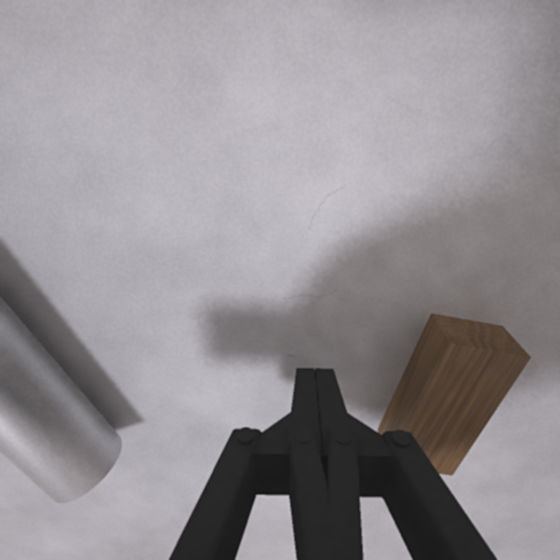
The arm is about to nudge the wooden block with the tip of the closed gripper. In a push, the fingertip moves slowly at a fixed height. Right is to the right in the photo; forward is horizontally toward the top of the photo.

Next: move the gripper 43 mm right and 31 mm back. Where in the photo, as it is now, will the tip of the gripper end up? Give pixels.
[422, 449]

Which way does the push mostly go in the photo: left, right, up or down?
right

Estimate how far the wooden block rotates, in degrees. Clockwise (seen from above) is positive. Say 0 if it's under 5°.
-43
